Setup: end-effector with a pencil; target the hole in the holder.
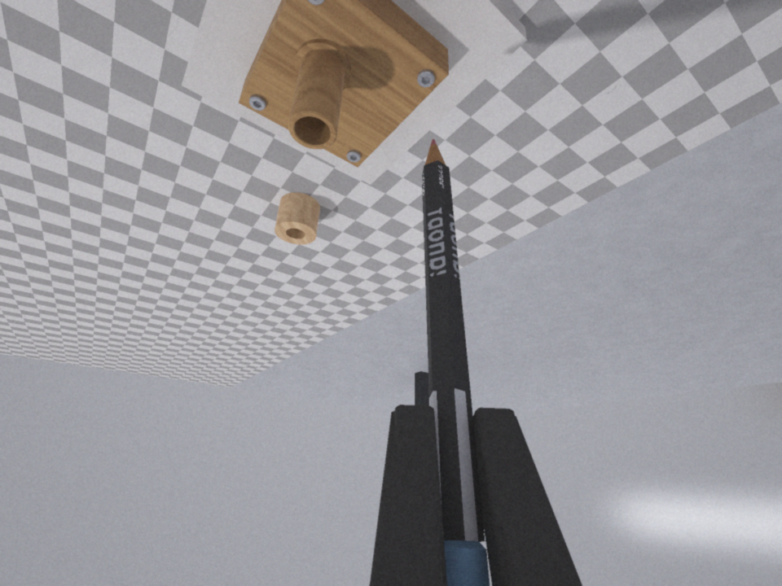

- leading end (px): (433, 140)
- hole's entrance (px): (312, 132)
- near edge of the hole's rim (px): (311, 117)
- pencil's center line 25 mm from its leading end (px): (436, 197)
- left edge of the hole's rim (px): (294, 130)
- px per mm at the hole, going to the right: 3.4
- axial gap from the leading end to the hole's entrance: 0.2 mm
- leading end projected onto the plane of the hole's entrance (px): (433, 139)
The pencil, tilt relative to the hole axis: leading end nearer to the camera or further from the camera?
further
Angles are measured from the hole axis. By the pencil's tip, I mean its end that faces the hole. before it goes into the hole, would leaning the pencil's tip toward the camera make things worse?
no
